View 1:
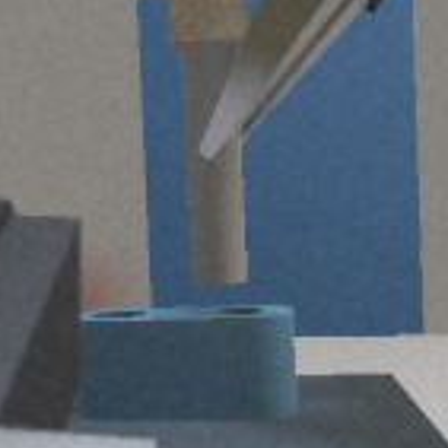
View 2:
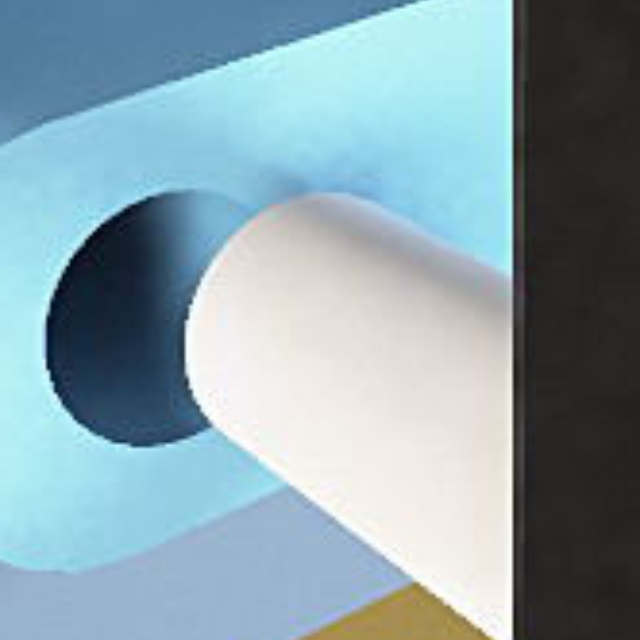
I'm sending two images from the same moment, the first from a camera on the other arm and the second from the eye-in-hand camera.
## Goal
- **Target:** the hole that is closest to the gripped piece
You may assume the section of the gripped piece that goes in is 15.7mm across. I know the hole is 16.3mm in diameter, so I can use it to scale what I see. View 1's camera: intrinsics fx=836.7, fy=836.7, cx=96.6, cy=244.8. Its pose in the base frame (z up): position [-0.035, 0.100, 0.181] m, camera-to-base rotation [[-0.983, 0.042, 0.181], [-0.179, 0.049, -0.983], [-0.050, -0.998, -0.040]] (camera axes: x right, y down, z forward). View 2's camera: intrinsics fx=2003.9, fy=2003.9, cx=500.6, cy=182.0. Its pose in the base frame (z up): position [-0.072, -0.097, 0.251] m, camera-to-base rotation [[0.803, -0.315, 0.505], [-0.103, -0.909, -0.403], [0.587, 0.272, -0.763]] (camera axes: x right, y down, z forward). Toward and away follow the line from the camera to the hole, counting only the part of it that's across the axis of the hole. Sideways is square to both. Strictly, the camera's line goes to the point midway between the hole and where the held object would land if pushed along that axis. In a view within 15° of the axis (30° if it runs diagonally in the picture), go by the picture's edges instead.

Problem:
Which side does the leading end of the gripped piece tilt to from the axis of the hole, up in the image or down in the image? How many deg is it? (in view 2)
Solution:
0°
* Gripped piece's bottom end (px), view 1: (219, 282)
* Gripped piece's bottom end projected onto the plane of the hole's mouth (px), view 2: (230, 274)
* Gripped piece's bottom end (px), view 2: (307, 323)
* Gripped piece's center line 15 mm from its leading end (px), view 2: (456, 417)
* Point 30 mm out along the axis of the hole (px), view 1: (231, 210)
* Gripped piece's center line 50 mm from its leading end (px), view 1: (212, 112)
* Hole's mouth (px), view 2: (171, 319)
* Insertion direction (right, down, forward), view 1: [0.05, 1.00, 0.04]
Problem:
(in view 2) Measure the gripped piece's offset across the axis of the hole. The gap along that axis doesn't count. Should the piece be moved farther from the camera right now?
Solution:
No
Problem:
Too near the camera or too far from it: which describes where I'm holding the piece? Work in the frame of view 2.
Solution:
Too far from it.
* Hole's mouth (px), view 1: (236, 311)
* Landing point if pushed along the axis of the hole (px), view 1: (221, 312)
